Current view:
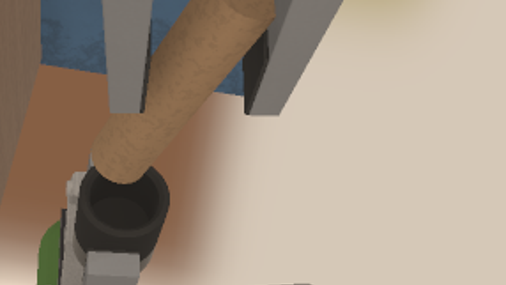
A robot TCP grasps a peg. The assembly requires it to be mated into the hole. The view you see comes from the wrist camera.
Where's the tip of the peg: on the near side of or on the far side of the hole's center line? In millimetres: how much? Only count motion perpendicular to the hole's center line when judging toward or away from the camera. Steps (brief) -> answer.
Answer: Leading end at x=118, y=157, hole at x=124, y=195
Gap along the axis ≈ 8.2 mm
Pushed straight in, it lands at x=114, y=176
Its miss has a component of 15.8 px to the far side
Scale that way ≈ 4.12 px/mm
Offset = 15.8 / 4.12 = 3.8 mm
=> far side, 3.8 mm

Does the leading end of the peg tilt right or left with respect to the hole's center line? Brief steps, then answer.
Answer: Leading end at x=118, y=157
30 mm back along its center line: x=181, y=74
If it were straight, that would be at x=137, y=68
The difference has a component of 44.3 px right
At about 5.79 px/mm, that's 44.3 / 5.79 = 7.7 mm
Its tail end leans asin(7.7 / 30) = 15° that way, so its leading end points left
=> left
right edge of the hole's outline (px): x=159, y=203
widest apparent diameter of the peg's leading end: 60 px
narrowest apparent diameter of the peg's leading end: 48 px
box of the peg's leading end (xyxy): [90, 131, 146, 183]
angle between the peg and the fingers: 20 degrees
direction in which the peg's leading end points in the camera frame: [-0.32, 0.40, 0.86]
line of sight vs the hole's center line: 29 degrees
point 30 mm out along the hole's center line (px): x=144, y=116
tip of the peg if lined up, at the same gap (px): x=129, y=176
